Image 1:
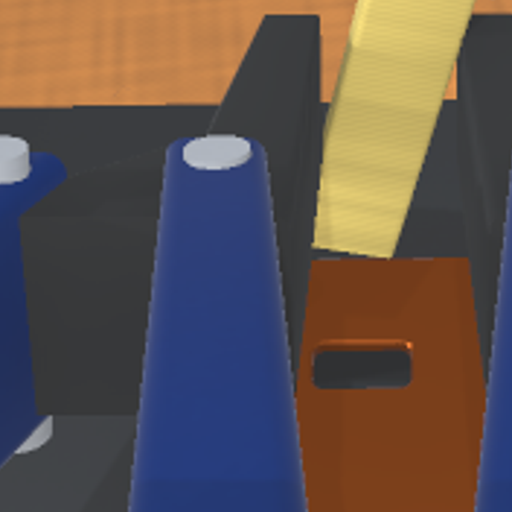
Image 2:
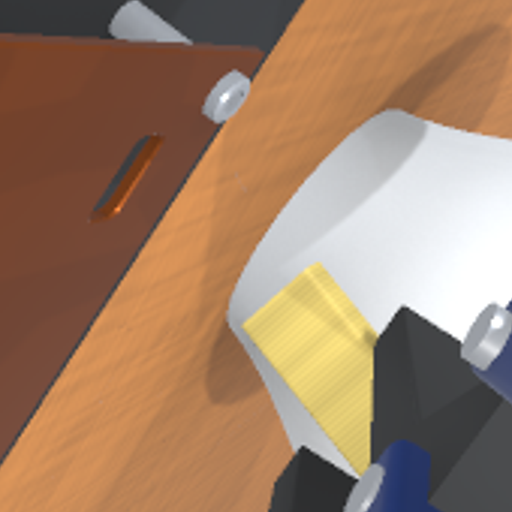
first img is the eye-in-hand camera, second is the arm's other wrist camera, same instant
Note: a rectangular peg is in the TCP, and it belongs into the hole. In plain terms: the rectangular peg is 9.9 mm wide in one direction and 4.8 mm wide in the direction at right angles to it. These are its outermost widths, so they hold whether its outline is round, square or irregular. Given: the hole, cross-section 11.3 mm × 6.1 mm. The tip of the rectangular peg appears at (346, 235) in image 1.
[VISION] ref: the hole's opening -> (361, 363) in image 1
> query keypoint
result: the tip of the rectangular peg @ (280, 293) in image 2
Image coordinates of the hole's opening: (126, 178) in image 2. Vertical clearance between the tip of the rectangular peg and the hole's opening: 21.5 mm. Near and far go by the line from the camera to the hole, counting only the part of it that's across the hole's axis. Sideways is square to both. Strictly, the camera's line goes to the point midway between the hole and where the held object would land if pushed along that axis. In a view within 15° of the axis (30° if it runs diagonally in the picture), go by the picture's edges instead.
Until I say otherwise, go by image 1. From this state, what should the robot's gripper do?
Tilt the rectangular peg's tail end 14 degrees to the left and 2 degrees toward the viewer, pivoting on its tip. Shift the rectangular peg 1.0 mm to the right. Then guide it straight in.
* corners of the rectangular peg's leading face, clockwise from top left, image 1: (300, 211), (392, 226), (393, 259), (298, 244)
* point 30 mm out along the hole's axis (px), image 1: (353, 176)
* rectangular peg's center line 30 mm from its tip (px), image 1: (414, 5)
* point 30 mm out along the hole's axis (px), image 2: (337, 351)
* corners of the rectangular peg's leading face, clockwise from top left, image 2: (239, 327), (306, 267), (321, 260), (255, 318)
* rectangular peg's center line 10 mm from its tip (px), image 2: (340, 369)
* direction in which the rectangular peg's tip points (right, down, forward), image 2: [-0.64, -0.75, 0.17]
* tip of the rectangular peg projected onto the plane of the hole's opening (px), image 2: (131, 171)
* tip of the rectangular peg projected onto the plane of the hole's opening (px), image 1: (353, 364)

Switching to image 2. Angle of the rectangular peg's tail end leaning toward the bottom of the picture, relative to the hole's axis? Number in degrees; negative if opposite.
12

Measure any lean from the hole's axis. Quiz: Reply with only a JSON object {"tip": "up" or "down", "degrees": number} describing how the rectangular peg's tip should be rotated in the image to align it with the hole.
{"tip": "down", "degrees": 12}
